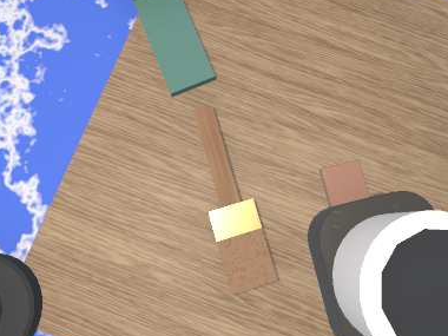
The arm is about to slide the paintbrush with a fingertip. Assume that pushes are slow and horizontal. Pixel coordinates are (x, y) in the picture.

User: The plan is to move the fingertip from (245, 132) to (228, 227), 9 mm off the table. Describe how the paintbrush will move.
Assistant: It slides along with almost no turn.
